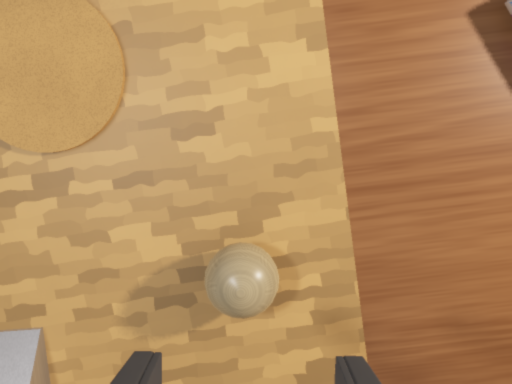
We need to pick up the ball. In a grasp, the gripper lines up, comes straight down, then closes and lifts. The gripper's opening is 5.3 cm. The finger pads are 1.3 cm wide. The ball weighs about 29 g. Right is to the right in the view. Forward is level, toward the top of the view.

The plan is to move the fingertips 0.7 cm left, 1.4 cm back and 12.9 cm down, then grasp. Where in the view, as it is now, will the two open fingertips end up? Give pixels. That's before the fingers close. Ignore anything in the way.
(198, 278) and (282, 280)

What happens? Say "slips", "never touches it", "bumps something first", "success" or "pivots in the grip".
success

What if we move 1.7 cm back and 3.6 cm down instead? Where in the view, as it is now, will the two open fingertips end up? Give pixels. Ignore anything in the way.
(183, 363) and (315, 365)

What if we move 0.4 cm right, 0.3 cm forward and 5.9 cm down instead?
(200, 293) and (316, 295)

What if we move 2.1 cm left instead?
(93, 371) and (266, 375)

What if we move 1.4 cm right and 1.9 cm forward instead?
(207, 311) and (382, 315)
